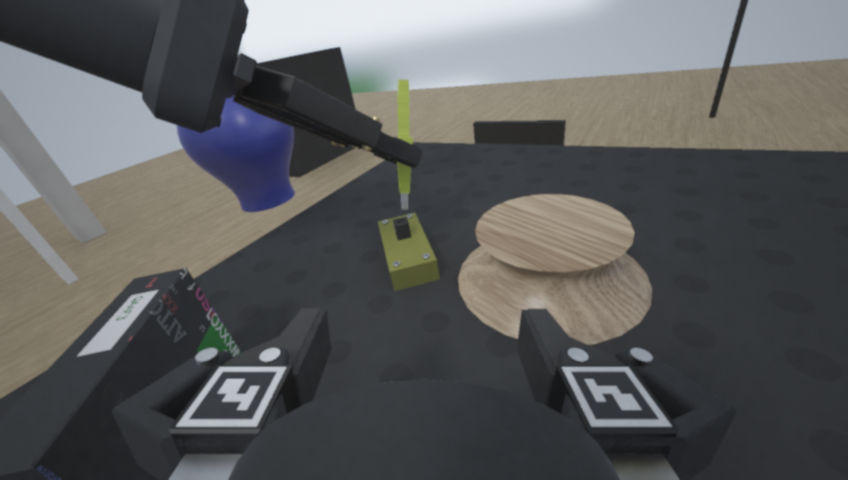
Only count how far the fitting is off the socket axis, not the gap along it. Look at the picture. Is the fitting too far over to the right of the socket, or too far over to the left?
right
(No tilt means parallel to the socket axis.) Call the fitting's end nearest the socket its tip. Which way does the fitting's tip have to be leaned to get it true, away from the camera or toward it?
Away
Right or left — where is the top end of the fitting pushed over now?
It is pushed over to the right.
